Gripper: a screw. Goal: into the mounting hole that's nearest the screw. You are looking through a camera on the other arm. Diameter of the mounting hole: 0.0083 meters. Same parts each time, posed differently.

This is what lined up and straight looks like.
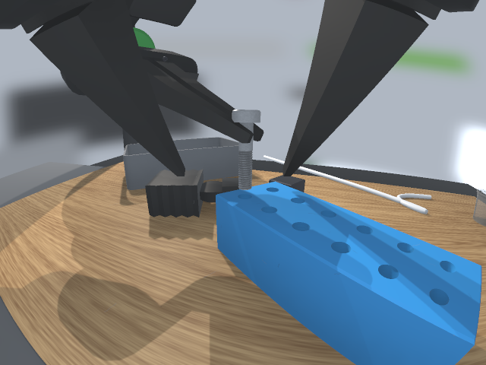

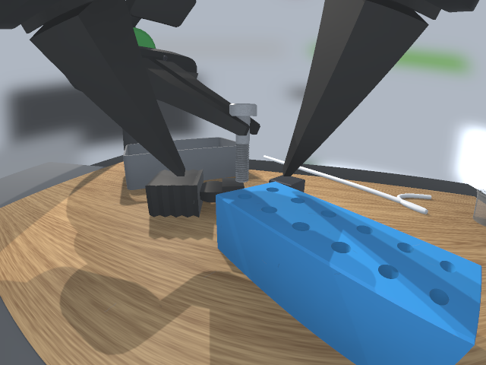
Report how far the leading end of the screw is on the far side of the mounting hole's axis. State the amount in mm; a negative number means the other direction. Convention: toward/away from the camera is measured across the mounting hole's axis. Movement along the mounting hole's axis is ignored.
4
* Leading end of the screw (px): [242, 180]
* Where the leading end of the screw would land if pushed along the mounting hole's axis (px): [241, 194]

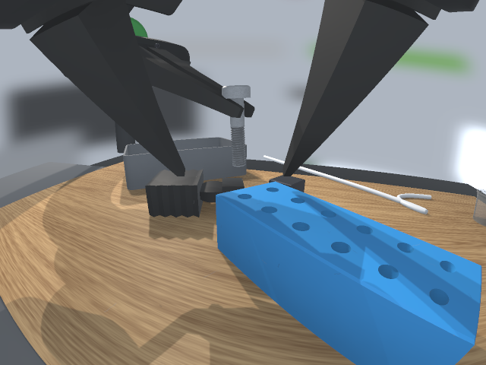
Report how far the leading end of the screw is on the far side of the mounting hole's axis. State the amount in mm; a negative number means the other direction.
3
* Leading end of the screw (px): [239, 164]
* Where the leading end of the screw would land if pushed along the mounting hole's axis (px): [238, 194]

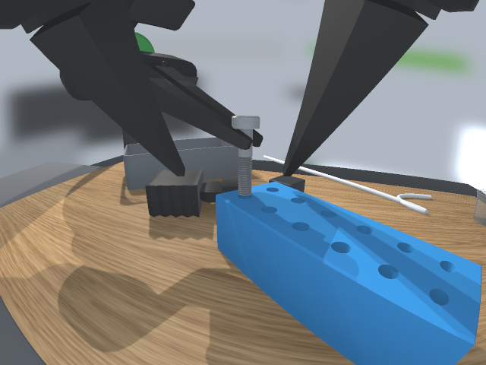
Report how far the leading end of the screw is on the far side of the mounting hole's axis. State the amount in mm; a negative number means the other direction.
0
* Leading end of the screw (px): [244, 193]
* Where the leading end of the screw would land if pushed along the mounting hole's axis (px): [244, 196]

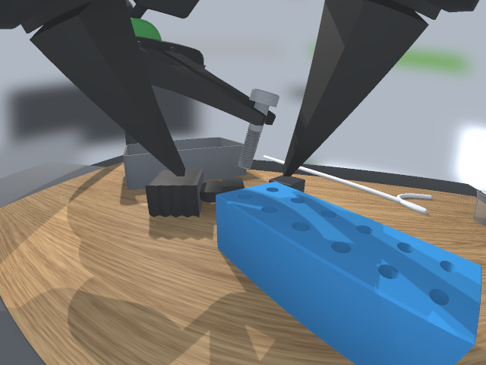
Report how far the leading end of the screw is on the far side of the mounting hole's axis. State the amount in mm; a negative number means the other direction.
4
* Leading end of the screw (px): [244, 166]
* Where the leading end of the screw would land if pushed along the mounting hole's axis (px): [243, 194]

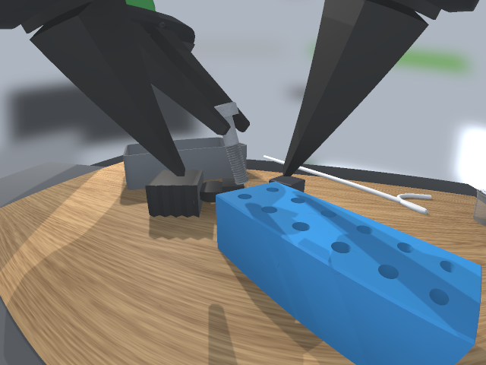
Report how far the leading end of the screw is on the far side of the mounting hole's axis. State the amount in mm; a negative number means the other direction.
-1
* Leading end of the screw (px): [242, 181]
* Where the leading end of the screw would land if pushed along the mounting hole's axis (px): [242, 197]

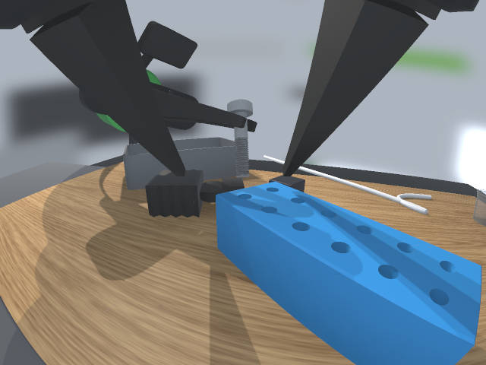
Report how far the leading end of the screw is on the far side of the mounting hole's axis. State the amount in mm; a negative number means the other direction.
0
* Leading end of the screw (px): [242, 176]
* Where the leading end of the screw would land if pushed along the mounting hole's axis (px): [242, 196]

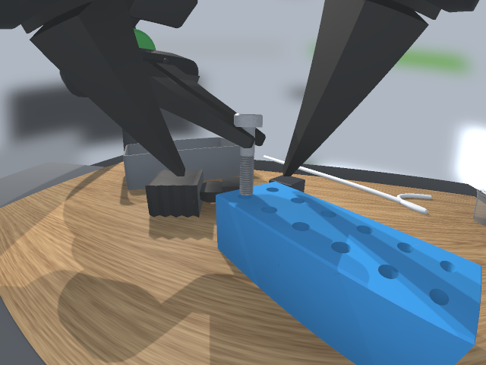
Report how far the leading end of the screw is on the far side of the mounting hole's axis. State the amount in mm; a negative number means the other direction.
-2
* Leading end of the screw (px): [246, 193]
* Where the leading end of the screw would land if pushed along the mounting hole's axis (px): [246, 198]
